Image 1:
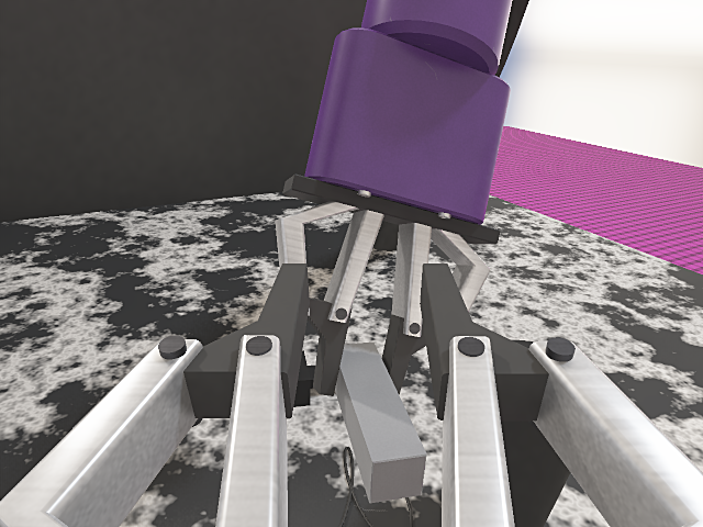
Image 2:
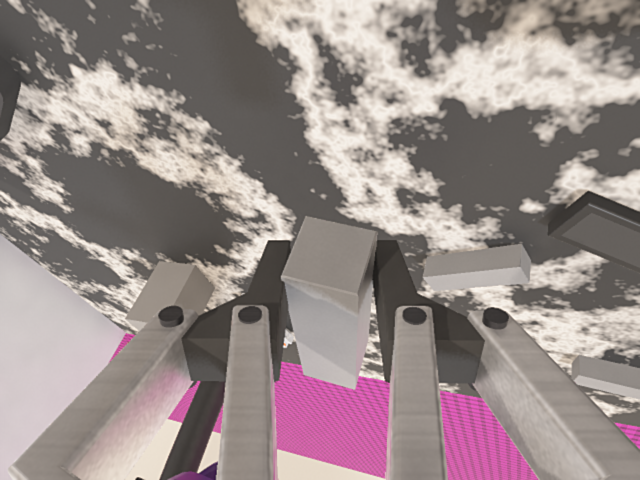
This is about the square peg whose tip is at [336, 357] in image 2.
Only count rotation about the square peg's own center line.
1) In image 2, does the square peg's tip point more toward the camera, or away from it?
away
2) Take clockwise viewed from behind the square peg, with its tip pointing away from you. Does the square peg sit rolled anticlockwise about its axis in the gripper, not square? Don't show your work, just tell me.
no
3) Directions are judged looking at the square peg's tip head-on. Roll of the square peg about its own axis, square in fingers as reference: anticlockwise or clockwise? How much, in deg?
16° anticlockwise
